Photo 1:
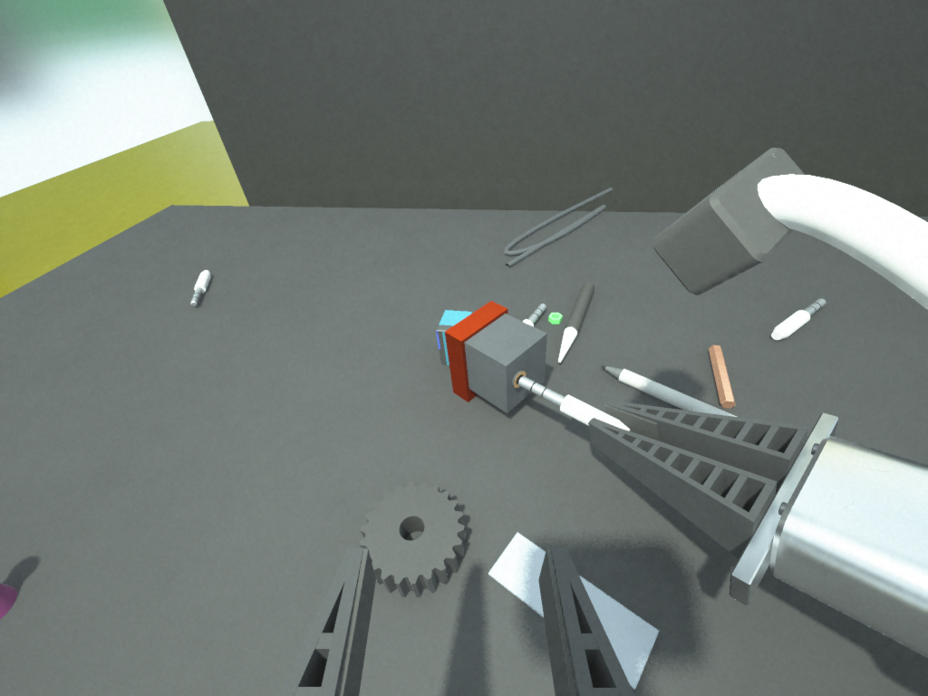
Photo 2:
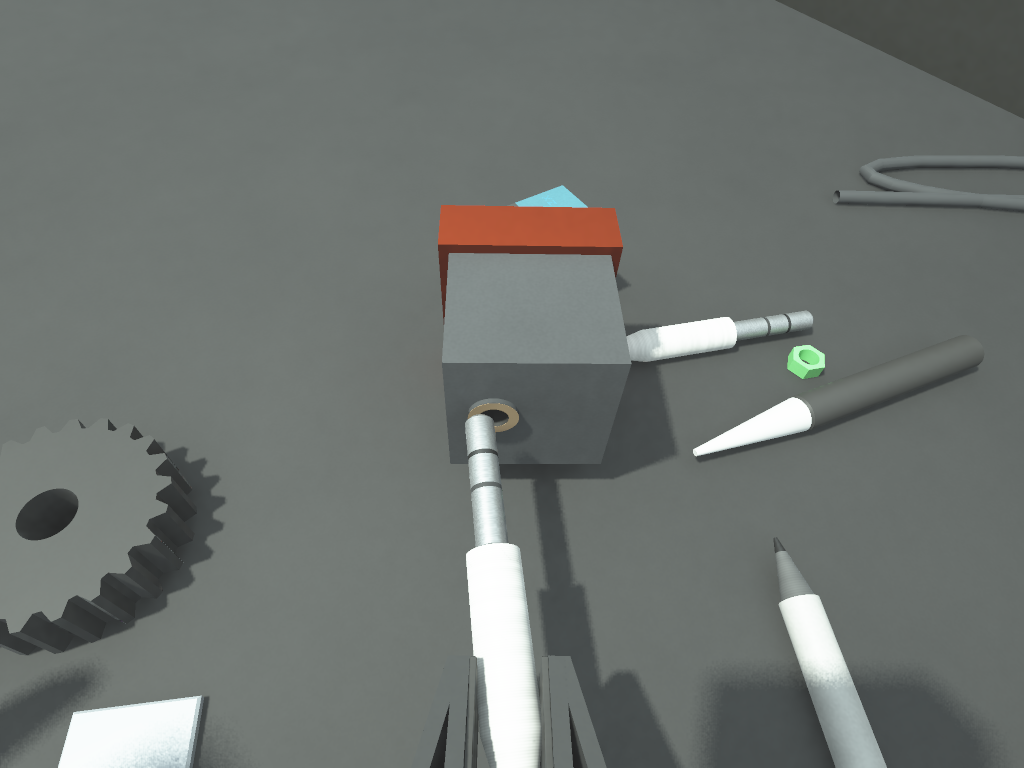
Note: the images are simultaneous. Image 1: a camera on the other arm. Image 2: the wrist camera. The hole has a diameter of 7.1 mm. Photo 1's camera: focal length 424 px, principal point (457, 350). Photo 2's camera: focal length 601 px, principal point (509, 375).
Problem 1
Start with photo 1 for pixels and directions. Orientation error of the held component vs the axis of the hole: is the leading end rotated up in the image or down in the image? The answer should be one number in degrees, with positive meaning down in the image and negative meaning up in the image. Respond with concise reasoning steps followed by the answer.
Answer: Leading end at (520, 380)
30 mm back along its center line: (564, 403)
If it were straight, that would be at (561, 404)
The difference has a component of 2.7 px up in the image
At about 1.77 px/mm, that's 2.7 / 1.77 = 1.5 mm
Its rear end leans asin(1.5 / 30) = 3° that way, so its leading end points down in the image
So: 3
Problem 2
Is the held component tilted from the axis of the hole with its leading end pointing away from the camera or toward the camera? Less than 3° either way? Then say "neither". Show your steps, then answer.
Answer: Leading end at (520, 380)
30 mm back along its center line: (564, 403)
If it were straight, that would be at (561, 404)
The difference has a component of 1.8 px away from the camera
At about 0.63 px/mm, that's 1.8 / 0.63 = 2.9 mm
Its rear end leans asin(2.9 / 30) = 6° that way, so its leading end points toward the camera
So: Toward
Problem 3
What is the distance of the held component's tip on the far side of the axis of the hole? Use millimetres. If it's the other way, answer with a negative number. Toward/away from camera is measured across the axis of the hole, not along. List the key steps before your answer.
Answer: Photo 1: leading end at (520, 380), hole at (519, 379)
Photo 2: leading end at (479, 419), hole at (493, 418)
Let g be the gap along the axis, d the offset away from photo 1's camera, and s the offset downward in photo 1
s ≈ 0.2 mm
In photo 1 it looks 0.4 mm out along the axis: 0.89 g + 0.45 d = 0.4
In photo 2 it looks -3.2 mm across the axis (right is positive): 0.6 d - 0.8 s = -3.2
Solving: g = 3.0 mm, d = -5.1 mm
So: -5.1
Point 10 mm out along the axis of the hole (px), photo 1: (532, 387)
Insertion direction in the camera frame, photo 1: [-0.70, -0.42, 0.58]
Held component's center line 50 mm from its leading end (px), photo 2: (505, 667)
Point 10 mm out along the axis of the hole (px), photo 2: (493, 456)
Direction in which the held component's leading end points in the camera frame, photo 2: [-0.12, -0.81, 0.57]
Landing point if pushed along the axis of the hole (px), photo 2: (479, 408)
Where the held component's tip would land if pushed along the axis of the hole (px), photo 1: (516, 377)
